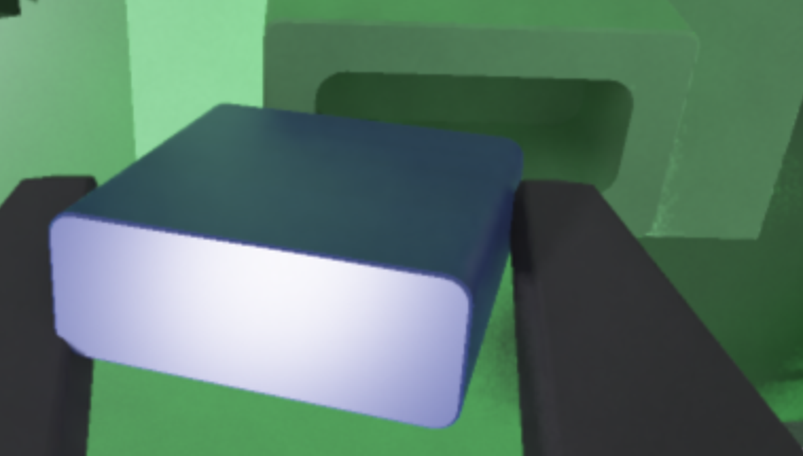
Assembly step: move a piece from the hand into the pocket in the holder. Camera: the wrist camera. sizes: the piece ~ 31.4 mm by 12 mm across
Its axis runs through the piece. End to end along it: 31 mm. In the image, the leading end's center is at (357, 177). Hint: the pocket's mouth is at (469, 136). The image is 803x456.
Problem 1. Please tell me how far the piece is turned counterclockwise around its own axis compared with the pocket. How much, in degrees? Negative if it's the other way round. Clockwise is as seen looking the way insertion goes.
1

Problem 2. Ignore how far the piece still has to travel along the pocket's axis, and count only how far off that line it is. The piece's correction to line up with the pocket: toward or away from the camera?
Away

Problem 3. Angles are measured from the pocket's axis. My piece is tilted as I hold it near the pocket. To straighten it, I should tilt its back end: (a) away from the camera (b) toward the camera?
a

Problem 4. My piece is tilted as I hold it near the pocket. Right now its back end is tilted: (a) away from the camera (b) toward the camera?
b

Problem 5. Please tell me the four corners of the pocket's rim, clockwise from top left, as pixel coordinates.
(316, 70), (639, 80), (612, 197), (311, 188)

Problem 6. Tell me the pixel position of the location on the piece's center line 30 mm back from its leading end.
(250, 313)

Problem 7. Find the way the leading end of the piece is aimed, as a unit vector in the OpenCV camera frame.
[0.31, -0.34, 0.89]

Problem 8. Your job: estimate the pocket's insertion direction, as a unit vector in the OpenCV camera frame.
[0.01, -0.52, 0.85]

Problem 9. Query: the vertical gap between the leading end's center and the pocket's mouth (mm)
11.4 mm

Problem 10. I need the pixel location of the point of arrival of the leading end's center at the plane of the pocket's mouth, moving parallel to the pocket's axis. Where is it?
(353, 123)

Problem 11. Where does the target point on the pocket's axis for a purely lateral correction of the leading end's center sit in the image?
(485, 190)
